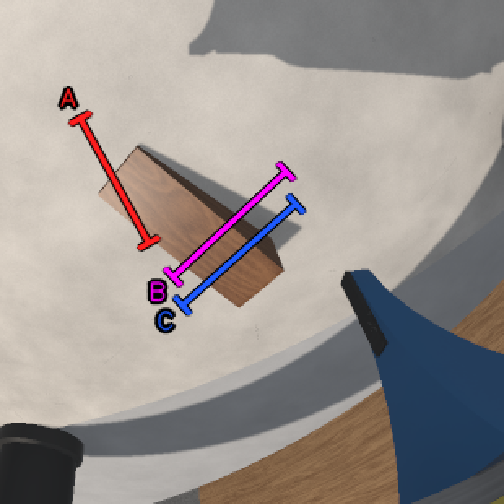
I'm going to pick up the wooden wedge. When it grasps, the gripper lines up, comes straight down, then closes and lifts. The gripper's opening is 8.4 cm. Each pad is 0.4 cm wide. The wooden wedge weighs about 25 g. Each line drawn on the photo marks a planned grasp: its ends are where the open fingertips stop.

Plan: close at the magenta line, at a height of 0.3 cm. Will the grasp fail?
No.
